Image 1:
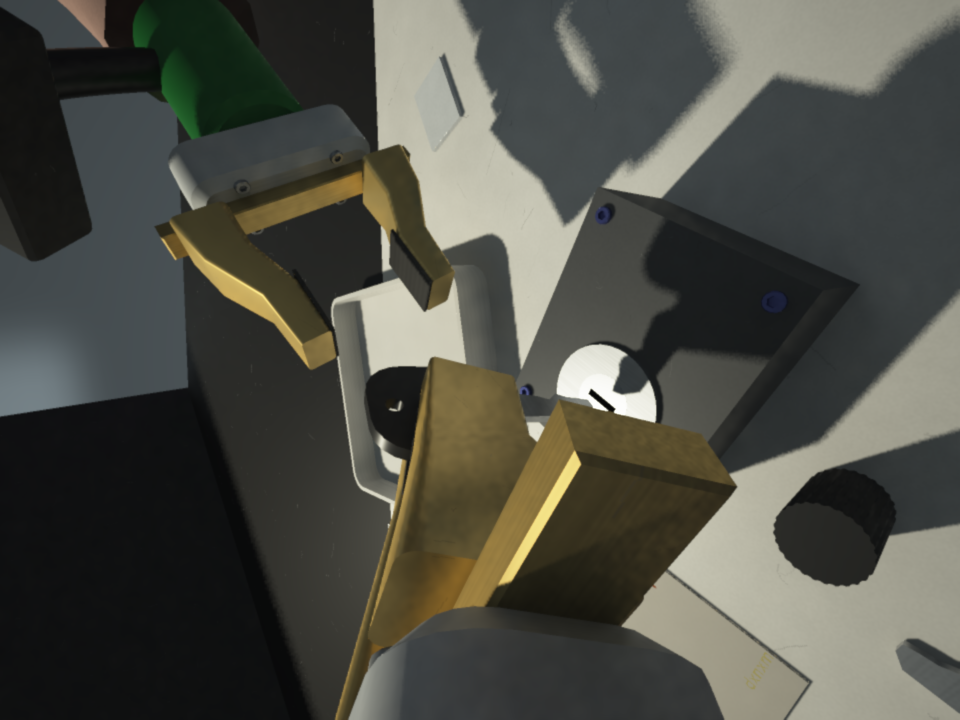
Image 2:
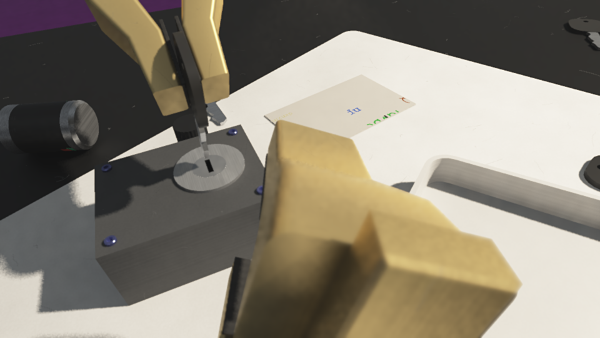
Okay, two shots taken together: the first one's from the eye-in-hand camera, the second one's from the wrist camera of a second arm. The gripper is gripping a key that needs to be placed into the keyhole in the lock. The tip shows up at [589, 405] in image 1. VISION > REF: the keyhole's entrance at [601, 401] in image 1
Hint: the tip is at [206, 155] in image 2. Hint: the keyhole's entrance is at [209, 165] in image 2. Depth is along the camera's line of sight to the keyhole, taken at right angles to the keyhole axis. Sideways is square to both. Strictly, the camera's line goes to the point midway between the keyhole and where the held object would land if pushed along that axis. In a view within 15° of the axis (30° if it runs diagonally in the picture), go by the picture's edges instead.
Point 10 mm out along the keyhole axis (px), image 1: [579, 408]
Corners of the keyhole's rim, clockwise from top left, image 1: [591, 387], [616, 408], [612, 414], [587, 393]
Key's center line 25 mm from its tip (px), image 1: [504, 407]
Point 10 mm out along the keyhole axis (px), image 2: [203, 147]
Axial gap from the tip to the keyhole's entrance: 5.7 mm
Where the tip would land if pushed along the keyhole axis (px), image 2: [209, 165]
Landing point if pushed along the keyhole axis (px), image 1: [601, 401]

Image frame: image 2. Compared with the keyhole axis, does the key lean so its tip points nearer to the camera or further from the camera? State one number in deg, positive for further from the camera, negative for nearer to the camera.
18.5

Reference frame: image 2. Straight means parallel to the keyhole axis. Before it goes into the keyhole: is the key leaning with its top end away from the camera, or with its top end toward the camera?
toward
